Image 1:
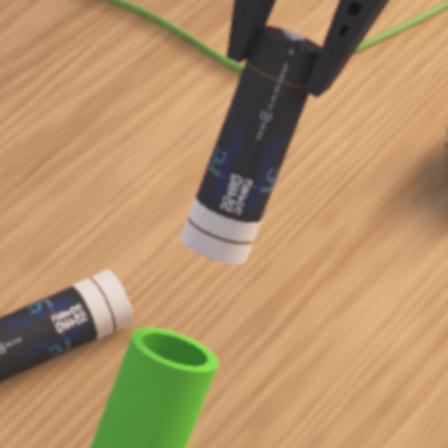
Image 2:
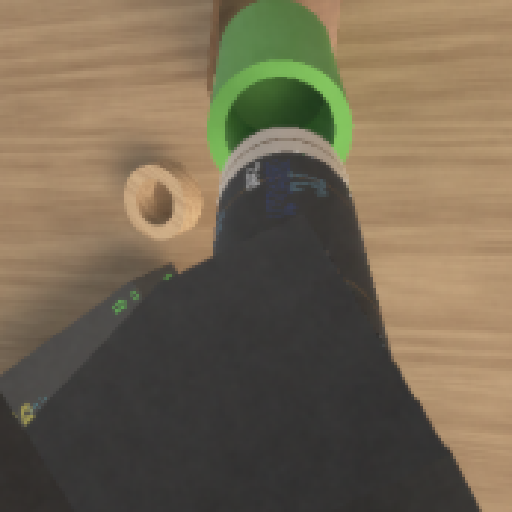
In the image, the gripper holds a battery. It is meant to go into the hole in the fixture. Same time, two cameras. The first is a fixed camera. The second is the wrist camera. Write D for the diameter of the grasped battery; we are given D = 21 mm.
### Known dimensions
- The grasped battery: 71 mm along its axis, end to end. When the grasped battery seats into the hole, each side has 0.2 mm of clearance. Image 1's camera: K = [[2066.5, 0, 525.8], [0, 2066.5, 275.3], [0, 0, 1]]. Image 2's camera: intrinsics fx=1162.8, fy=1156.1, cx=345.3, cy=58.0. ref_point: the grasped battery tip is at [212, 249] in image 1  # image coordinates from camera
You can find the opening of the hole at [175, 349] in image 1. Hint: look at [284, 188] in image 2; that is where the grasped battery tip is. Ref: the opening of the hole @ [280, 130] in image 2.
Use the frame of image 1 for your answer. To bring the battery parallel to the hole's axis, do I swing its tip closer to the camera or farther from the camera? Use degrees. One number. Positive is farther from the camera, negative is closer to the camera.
0
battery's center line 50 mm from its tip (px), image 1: [269, 100]
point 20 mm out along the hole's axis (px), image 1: [196, 292]
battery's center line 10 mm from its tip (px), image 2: [285, 208]
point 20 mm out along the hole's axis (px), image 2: [282, 161]
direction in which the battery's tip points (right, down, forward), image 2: [-0.07, -0.21, 0.97]
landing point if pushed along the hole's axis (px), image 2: [280, 129]
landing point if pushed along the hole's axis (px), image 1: [175, 349]
